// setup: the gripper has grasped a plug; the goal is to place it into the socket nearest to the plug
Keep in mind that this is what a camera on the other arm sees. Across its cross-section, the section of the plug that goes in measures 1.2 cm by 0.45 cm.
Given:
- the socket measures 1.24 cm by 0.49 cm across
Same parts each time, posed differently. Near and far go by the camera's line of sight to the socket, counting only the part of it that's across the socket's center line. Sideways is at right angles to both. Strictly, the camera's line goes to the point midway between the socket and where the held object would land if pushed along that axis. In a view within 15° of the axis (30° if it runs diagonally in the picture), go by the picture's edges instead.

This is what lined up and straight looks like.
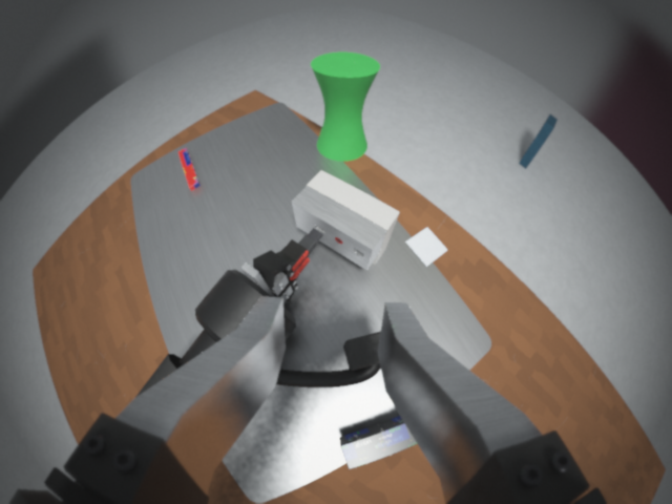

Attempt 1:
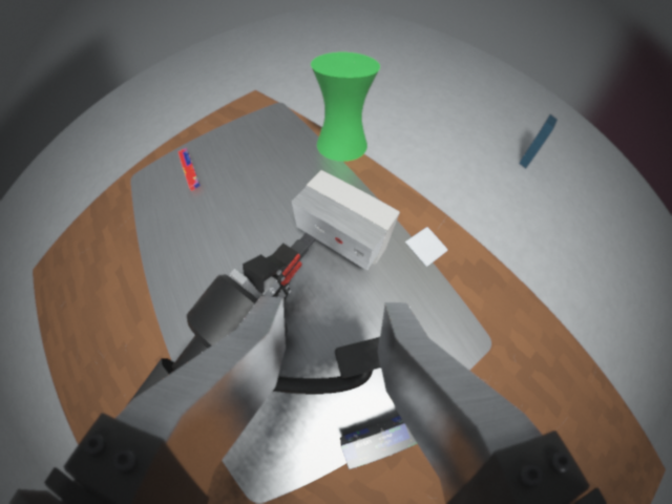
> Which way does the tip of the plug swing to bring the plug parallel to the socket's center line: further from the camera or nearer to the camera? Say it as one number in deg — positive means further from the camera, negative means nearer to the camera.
-3.8
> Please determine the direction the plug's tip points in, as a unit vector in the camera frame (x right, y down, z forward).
[0.56, -0.70, 0.44]
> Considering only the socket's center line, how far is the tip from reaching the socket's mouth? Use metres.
0.0120 m
